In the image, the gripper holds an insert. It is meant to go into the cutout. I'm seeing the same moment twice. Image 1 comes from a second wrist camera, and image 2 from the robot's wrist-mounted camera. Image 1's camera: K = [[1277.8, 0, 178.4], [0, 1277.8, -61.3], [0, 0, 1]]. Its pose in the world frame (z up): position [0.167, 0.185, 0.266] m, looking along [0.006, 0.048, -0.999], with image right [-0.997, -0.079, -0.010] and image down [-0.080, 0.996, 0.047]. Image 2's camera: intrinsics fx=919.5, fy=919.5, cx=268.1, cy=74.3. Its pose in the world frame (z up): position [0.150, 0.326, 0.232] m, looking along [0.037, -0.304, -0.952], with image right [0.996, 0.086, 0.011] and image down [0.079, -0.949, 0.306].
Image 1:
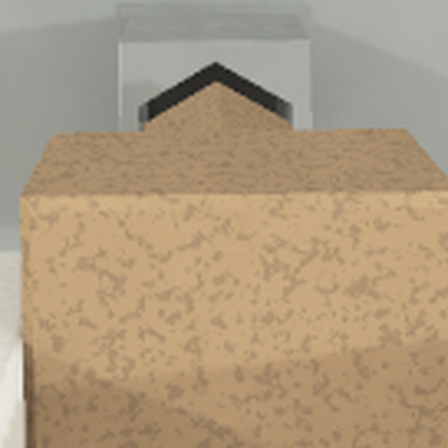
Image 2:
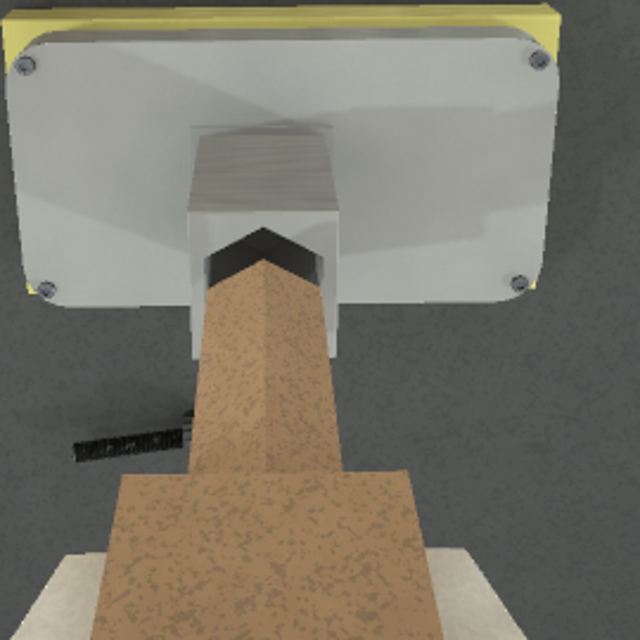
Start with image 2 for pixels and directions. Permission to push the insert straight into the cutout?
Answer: Yes. It's lined up and straight, so push it straight in.
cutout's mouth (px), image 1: [216, 149]
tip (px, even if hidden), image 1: [217, 163]
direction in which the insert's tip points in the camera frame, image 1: [0.01, -0.05, 1.00]
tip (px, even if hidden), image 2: [264, 314]
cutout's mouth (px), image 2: [263, 287]
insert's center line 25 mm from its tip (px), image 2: [264, 396]
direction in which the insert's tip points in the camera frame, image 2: [-0.01, -0.30, 0.95]
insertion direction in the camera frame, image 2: [-0.01, -0.31, 0.95]
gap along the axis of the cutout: 10.0 mm
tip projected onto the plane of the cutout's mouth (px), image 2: [263, 287]
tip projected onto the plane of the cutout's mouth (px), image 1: [216, 149]
